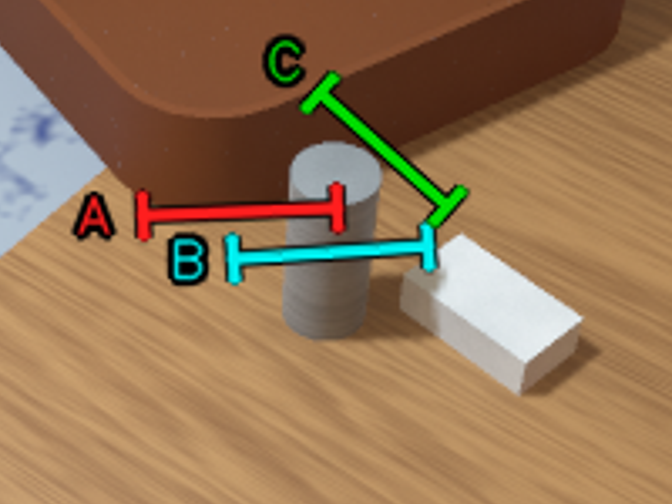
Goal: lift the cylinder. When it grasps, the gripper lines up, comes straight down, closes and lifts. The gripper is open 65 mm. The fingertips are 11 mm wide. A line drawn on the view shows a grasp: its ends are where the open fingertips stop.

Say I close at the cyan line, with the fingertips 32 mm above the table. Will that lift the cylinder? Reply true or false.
true
